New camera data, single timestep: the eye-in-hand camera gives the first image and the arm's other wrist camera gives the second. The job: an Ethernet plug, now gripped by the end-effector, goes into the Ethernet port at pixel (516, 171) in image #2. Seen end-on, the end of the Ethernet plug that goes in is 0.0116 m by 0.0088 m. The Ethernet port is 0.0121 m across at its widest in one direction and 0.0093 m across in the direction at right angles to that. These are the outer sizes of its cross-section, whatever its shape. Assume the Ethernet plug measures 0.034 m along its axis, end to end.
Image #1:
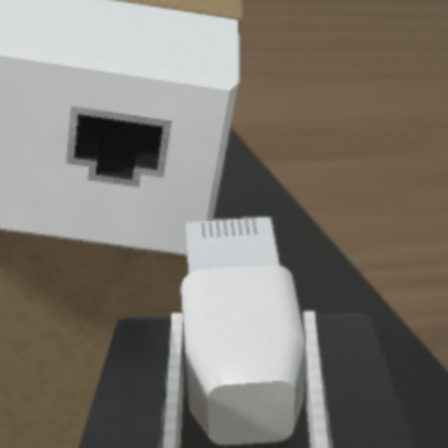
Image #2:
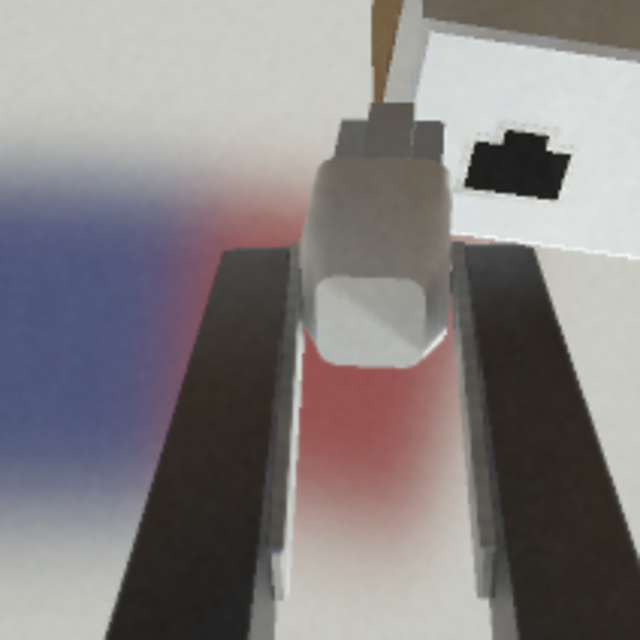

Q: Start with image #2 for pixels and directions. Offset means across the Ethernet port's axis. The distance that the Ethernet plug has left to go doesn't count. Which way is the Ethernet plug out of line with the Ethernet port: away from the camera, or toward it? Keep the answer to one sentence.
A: It is out of line toward the camera.
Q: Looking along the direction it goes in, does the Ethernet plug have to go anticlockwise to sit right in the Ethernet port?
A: No
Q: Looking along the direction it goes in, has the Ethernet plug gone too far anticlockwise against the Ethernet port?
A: Yes
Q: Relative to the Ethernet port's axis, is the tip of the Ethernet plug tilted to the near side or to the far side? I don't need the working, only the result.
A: Far side
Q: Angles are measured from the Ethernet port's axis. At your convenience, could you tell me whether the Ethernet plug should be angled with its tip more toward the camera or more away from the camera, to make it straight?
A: Toward
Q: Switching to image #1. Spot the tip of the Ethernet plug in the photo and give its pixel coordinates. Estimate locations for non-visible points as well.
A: [228, 238]
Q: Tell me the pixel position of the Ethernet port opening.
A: [118, 142]
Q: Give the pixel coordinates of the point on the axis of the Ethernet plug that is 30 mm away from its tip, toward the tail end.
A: [248, 389]
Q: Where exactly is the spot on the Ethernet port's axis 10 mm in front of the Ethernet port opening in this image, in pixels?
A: [111, 177]
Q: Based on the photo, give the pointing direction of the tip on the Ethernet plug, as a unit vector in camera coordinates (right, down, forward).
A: [-0.07, -0.64, 0.76]
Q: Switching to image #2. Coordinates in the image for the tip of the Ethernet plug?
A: [393, 145]
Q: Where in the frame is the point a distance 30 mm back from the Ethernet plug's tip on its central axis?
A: [373, 298]
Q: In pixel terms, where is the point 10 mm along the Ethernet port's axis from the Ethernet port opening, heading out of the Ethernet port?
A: [524, 218]
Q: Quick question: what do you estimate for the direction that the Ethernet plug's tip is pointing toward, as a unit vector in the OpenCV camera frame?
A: [0.10, -0.53, 0.84]
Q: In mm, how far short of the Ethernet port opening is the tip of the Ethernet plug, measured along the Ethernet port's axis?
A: 9.6 mm
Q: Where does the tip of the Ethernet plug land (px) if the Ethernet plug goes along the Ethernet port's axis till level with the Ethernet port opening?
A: [391, 101]
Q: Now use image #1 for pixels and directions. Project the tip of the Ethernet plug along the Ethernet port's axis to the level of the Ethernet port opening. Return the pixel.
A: [228, 202]
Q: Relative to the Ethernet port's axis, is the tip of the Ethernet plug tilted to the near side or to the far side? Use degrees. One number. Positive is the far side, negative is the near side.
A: -4
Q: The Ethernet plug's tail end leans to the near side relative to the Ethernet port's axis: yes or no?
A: No
